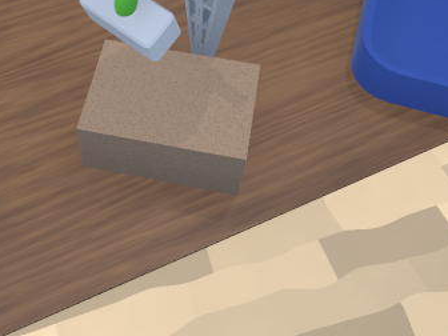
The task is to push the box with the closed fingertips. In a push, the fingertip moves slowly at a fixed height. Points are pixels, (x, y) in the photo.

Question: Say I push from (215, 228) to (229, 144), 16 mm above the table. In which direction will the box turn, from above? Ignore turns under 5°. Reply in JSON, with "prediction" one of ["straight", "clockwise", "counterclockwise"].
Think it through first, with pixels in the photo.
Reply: In the photo, it goes mostly up.
The center of mass is at (170, 116). Projected to the push's height, it's at (170, 123).
The push's line passes right of the center of mass.
Pushing up, right of the center of mass, turns it counterclockwise.
Answer: {"prediction": "counterclockwise"}
